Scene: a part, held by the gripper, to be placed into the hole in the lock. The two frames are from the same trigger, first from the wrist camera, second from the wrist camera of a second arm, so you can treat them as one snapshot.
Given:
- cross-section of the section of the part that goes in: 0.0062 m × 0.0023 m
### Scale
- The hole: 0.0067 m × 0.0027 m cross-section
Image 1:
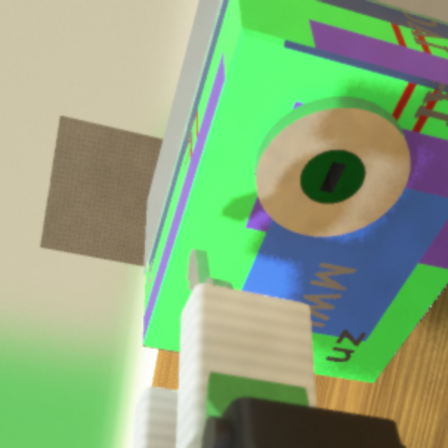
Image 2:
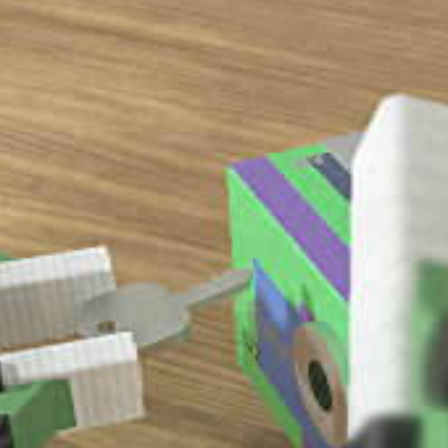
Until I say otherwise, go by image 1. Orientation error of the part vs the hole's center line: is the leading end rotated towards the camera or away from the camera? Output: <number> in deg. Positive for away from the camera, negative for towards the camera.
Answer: 11
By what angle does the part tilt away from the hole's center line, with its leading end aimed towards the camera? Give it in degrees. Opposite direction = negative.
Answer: -11
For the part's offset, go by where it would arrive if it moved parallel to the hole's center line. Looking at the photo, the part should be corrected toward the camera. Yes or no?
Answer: Yes
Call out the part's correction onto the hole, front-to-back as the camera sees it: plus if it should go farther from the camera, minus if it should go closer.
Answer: -7 mm
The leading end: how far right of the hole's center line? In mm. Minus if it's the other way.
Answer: -27
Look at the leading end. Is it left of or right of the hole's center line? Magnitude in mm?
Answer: 27 mm left
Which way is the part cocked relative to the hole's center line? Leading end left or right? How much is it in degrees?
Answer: 4° left
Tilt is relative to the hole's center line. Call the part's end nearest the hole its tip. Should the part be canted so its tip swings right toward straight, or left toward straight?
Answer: Right
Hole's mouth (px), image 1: (332, 177)
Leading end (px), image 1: (195, 255)
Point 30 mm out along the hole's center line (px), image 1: (357, 293)
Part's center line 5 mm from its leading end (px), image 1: (197, 269)
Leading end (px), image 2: (250, 273)
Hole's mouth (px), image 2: (320, 386)
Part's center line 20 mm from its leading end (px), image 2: (172, 306)
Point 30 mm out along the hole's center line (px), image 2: (193, 425)
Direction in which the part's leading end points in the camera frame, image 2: [0.77, -0.37, 0.52]
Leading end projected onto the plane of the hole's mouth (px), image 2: (285, 264)
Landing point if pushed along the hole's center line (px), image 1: (195, 226)
